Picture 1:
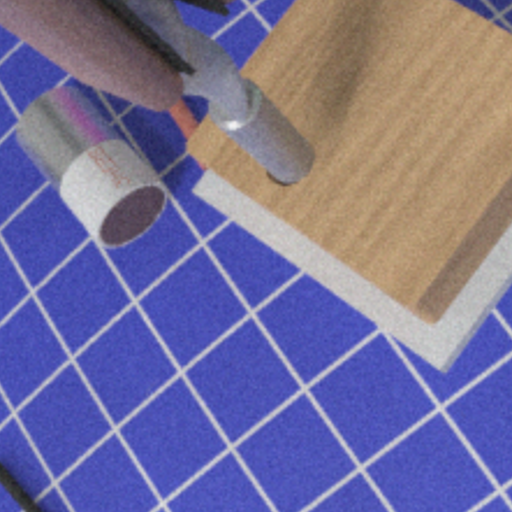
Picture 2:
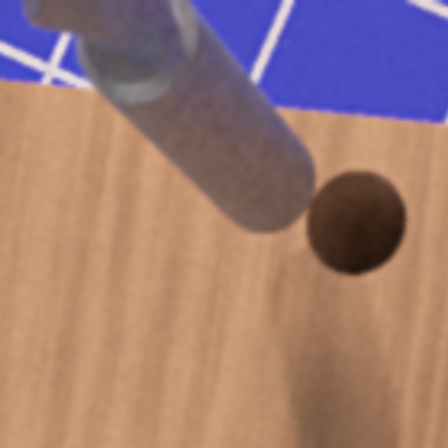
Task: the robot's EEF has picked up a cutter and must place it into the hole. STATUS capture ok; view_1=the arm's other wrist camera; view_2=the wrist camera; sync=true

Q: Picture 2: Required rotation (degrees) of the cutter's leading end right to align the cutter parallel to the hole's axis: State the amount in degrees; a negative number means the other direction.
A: 0
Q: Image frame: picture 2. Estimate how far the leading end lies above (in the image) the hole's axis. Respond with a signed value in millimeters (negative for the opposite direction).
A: 0.8
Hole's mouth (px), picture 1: [287, 163]
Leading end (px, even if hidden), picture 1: [293, 161]
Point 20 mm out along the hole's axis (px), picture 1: [259, 136]
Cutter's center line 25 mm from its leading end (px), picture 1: [256, 124]
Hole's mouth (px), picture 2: [356, 222]
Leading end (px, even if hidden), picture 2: [269, 184]
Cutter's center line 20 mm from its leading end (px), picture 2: [205, 114]
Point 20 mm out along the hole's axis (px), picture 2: [304, 159]
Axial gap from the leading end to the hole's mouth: 11.3 mm
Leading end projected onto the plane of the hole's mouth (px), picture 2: [300, 218]
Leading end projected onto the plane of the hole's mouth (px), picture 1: [307, 175]
